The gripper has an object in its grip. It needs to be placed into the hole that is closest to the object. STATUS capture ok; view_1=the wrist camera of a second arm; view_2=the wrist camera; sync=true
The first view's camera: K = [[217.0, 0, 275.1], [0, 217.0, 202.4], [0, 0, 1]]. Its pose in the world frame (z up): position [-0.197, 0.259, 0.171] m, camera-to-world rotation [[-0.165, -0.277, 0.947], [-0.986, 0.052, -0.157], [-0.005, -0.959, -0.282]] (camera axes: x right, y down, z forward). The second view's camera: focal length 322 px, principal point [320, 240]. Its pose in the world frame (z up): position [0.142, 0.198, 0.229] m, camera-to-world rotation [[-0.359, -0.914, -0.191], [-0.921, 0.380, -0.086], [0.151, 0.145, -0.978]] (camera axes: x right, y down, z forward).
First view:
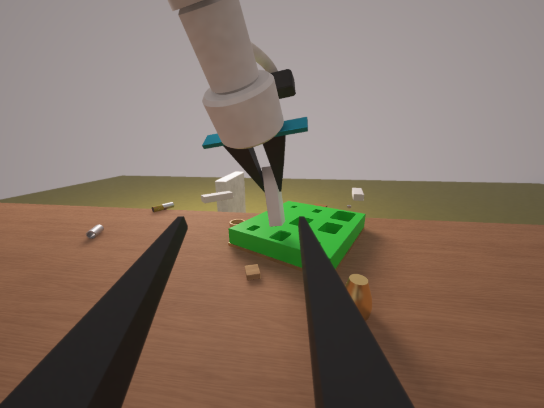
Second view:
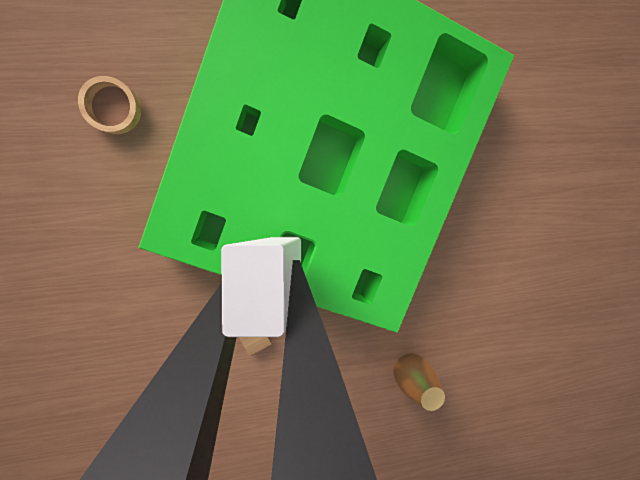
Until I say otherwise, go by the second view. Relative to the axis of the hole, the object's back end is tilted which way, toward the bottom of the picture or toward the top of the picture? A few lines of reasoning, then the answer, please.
Tip at [284, 262]
50 mm back along its center line: [270, 274]
If it were straight, that would be at [289, 287]
The difference has a component of 13.4 px toward the top of the picture
At about 2.33 px/mm, that's 13.4 / 2.33 = 5.8 mm
Its back end leans asin(5.8 / 50) = 7° that way, so its tip points toward the bottom of the picture
Answer: Up

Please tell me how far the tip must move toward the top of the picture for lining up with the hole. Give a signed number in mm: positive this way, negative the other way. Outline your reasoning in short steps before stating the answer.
Tip at [284, 262], hole at [291, 260]
Gap along the axis ≈ 17.3 mm
Pushed straight in, it lands at [283, 256]
Its miss has a component of 4.1 px toward the top of the picture
Scale that way ≈ 1.57 px/mm
Offset = 4.1 / 1.57 = 2.6 mm
Answer: -2.6

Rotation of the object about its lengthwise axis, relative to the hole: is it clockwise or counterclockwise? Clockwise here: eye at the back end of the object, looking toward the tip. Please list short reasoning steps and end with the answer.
Across its tip, its midline runs from [284, 237] to [284, 287]
Matched to the hole, that would run from [293, 239] to [275, 285]
So it's rolled about 21° counterclockwise
Answer: Counterclockwise

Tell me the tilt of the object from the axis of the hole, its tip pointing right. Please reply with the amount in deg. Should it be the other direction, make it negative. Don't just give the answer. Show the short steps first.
Tip at [284, 262]
50 mm back along its center line: [270, 274]
If it were straight, that would be at [289, 287]
The difference has a component of 18.2 px left
At about 2.42 px/mm, that's 18.2 / 2.42 = 7.5 mm
Its back end leans asin(7.5 / 50) = 9° that way, so its tip points right
Answer: 9

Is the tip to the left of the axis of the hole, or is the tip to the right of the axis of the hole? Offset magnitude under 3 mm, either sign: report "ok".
Left

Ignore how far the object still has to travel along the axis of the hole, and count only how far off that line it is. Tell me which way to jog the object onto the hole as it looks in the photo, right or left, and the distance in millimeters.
Right, 5.4 millimeters
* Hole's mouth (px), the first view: [280, 235]
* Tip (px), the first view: [277, 223]
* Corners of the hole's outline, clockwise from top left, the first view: [269, 237], [280, 230], [292, 233], [281, 240]
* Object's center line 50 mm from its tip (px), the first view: [273, 190]
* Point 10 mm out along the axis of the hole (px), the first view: [280, 229]
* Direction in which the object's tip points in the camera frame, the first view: [0.13, 0.98, 0.14]
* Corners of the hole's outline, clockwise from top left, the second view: [284, 231], [316, 243], [299, 288], [267, 277]
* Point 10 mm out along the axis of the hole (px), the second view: [293, 263]
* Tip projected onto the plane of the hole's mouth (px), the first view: [277, 234]
